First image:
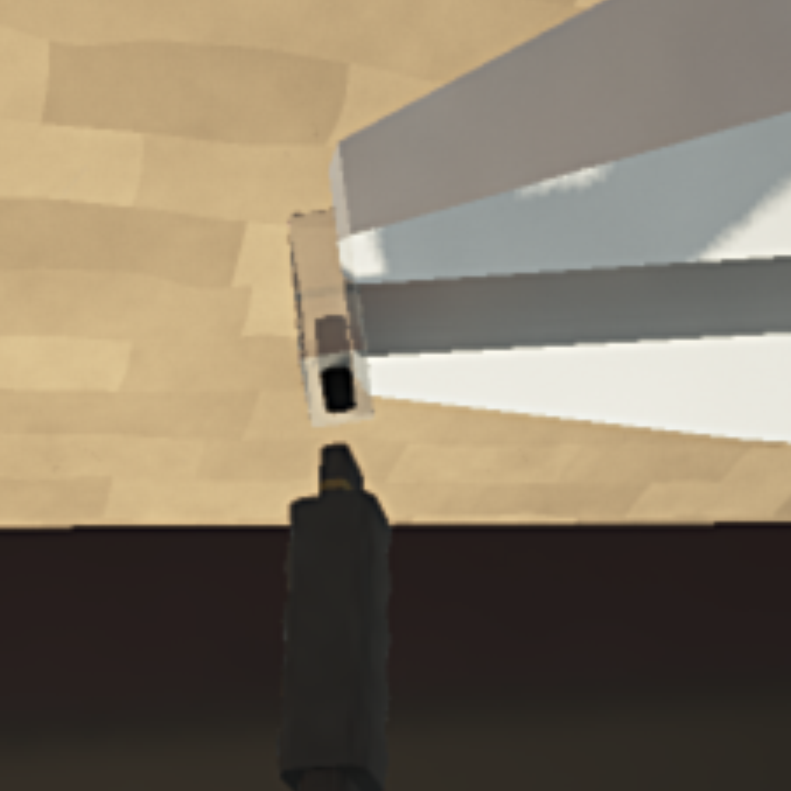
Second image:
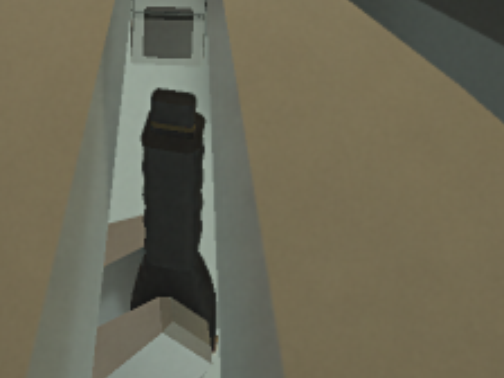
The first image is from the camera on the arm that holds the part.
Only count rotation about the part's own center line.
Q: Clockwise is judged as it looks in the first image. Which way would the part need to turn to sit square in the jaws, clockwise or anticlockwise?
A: clockwise

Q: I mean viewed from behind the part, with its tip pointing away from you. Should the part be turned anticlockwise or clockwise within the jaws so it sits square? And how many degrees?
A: clockwise, 18°

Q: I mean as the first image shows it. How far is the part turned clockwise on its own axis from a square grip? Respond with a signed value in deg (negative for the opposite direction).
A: -18

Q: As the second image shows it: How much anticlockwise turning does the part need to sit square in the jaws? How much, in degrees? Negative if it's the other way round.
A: 18
